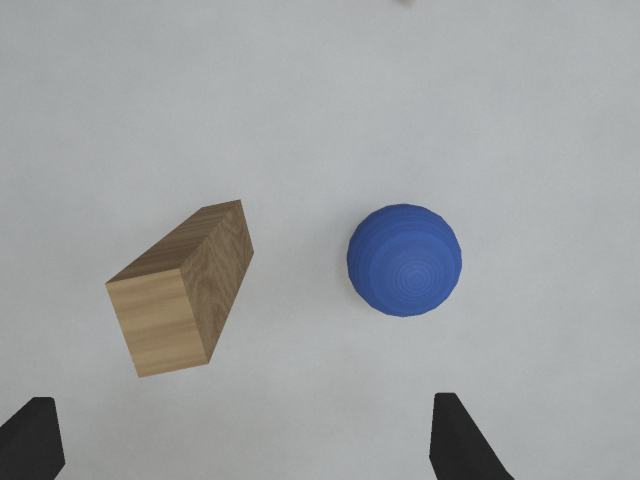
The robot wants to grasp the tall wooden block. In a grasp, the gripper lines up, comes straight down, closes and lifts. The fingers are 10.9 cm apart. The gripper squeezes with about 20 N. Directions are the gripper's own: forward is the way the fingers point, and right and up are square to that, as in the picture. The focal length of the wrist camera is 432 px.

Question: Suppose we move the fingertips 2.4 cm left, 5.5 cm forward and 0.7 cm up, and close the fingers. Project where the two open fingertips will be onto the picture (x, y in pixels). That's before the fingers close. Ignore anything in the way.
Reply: [72, 325] and [339, 323]

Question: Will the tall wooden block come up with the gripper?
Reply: Yes

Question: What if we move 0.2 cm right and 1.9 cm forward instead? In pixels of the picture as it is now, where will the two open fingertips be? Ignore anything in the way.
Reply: [99, 392] and [422, 389]

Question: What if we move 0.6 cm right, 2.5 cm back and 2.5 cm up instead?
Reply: [11, 414] and [497, 408]

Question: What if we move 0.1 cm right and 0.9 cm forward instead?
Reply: [80, 412] and [428, 408]

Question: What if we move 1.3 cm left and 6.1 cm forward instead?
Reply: [107, 334] and [363, 333]
